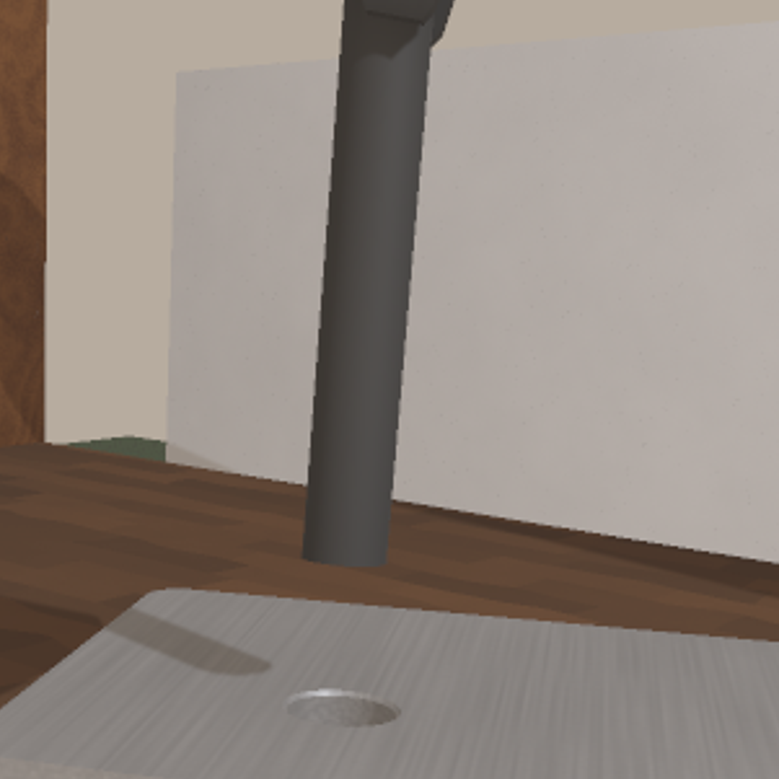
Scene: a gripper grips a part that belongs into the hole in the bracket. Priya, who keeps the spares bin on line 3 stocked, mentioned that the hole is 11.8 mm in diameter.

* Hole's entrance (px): (341, 707)
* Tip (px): (343, 560)
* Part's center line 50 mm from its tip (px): (383, 71)
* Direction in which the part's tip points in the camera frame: [-0.05, 0.98, 0.19]

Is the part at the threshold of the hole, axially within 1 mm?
No
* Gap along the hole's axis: 16.0 mm
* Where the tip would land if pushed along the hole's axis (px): (335, 702)
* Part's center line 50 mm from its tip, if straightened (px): (372, 66)

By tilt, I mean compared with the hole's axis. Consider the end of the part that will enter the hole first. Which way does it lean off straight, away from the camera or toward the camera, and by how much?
Toward the camera, 4°
